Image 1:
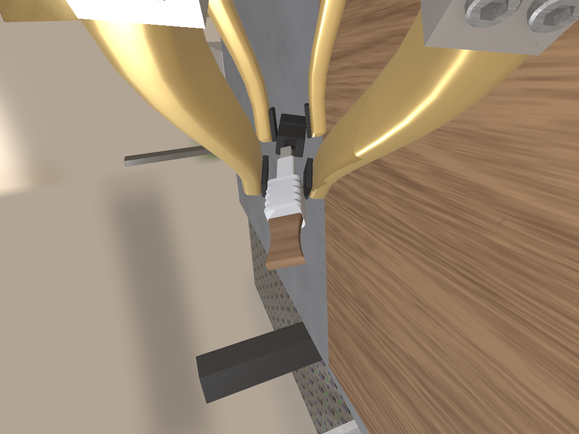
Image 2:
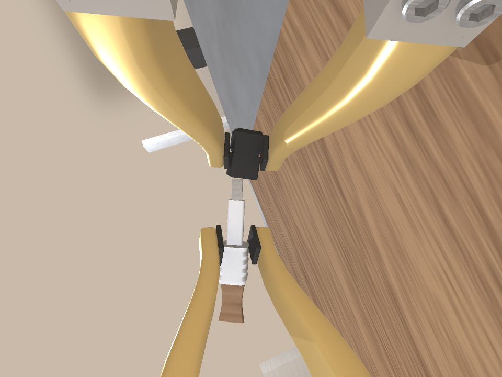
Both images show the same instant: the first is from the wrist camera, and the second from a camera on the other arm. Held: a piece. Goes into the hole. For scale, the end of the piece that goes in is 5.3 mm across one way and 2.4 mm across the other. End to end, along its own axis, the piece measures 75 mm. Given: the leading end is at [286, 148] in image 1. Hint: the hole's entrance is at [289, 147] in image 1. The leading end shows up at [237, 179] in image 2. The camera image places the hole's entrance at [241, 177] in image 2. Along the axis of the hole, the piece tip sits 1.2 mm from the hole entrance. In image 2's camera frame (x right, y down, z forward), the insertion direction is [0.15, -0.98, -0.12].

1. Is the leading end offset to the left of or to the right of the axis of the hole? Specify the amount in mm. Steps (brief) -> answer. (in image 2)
Leading end at [237, 179], hole at [241, 177]
Gap along the axis ≈ 1.2 mm
Pushed straight in, it lands at [238, 176]
Its miss has a component of 3.4 px to the left
Scale that way ≈ 1.95 px/mm
Offset = 3.4 / 1.95 = 1.7 mm
Answer: Left, 1.7 mm
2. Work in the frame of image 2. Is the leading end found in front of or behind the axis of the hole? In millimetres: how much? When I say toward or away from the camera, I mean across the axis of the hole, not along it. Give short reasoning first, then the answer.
Image 2: leading end at [237, 179], hole at [241, 177]
Image 1: leading end at [286, 148], hole at [289, 147]
Let g be the gap along the axis, d the offset away from image 2's camera, and s the offset to the right in image 2
s ≈ -1.7 mm
In image 2 it looks 1.2 mm out along the axis: 1.0 g - 0.09 d = 1.2
In image 1 it looks 0.9 mm out along the axis: 0.58 g + 0.79 d - 0.22 s = 0.9
Solving: g = 1.2 mm, d = -0.2 mm
Answer: In front, 0.2 mm
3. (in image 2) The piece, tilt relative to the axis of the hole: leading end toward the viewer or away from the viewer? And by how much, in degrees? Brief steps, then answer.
Leading end at [237, 179]
50 mm back along its center line: [233, 274]
If it were straight, that would be at [224, 271]
The difference has a component of 2.8 px toward the viewer
At about 0.81 px/mm, that's 2.8 / 0.81 = 3.5 mm
Its back end leans asin(3.5 / 50) = 4° that way, so its leading end points away from the viewer
Answer: Away, 4°
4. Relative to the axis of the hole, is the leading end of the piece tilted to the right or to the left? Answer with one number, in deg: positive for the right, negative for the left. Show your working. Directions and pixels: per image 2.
Leading end at [237, 179]
50 mm back along its center line: [233, 274]
If it were straight, that would be at [224, 271]
The difference has a component of 9.5 px to the right
At about 1.89 px/mm, that's 9.5 / 1.89 = 5.0 mm
Its back end leans asin(5.0 / 50) = 6° that way, so its leading end points to the left
Answer: -6
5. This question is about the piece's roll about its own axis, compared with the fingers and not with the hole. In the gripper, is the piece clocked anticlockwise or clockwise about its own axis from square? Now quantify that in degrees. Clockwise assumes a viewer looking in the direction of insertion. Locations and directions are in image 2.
Anticlockwise, 19°
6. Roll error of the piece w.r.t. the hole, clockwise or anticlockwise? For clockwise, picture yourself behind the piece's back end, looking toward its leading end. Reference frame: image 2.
Anticlockwise
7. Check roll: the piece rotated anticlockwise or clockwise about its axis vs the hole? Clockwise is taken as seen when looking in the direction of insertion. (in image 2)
Anticlockwise
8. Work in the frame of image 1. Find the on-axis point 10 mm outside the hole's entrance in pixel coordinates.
[288, 159]
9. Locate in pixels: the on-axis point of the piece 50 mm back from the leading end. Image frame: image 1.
[285, 214]
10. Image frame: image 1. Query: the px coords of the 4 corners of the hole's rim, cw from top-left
[284, 144], [295, 145], [295, 150], [284, 148]
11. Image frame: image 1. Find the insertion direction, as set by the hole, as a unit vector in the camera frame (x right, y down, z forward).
[0.09, -0.73, 0.68]
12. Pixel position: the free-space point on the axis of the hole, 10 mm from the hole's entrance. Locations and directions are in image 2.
[238, 196]
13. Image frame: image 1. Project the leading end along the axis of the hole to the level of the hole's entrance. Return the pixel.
[286, 147]
